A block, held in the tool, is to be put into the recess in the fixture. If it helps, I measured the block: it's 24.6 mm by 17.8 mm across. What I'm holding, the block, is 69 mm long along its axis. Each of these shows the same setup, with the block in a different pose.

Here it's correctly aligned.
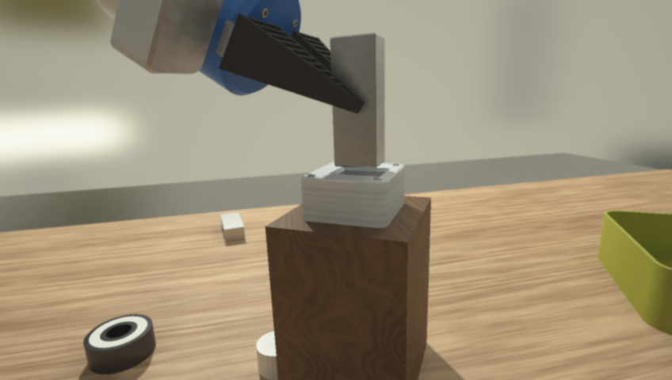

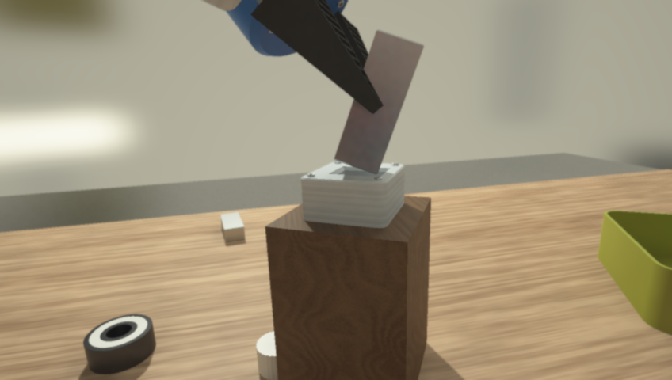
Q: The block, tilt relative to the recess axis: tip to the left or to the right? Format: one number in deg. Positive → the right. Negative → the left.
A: -20.0
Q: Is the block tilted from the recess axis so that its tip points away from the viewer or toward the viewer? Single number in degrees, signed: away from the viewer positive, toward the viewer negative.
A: -1.2

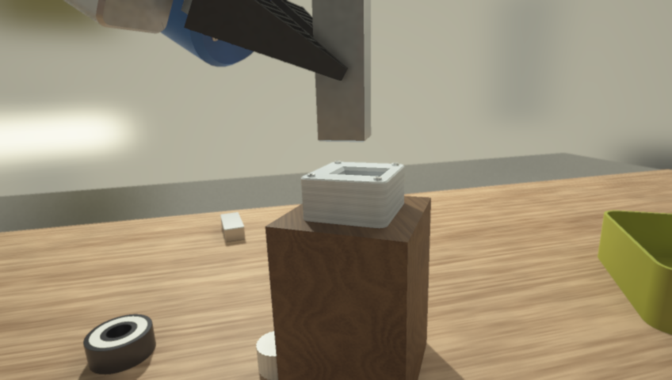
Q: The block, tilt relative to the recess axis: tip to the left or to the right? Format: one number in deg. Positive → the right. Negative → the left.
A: -0.3
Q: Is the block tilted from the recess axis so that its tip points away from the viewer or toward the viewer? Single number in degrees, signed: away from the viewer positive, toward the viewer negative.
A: 2.8
